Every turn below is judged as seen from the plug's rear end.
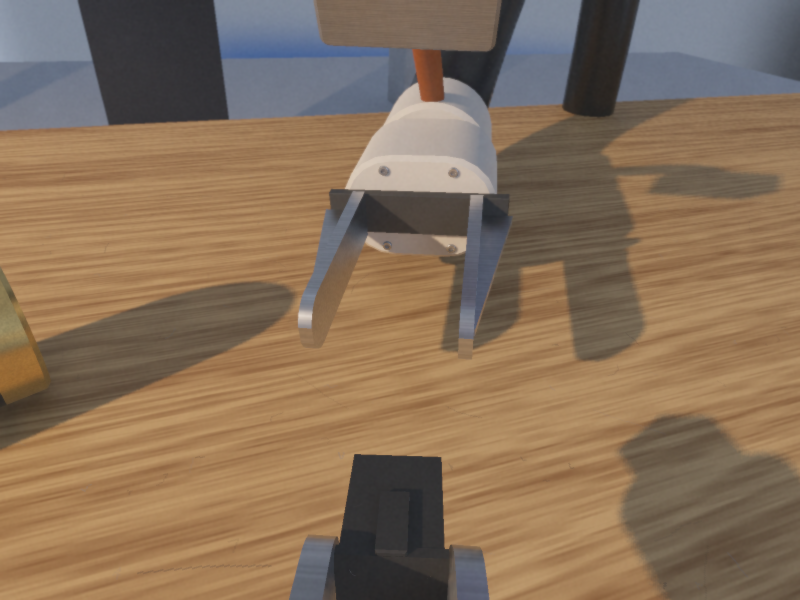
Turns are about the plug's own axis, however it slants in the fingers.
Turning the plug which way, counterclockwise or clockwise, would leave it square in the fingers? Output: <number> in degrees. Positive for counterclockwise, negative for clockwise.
-3
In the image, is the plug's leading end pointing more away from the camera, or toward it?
away
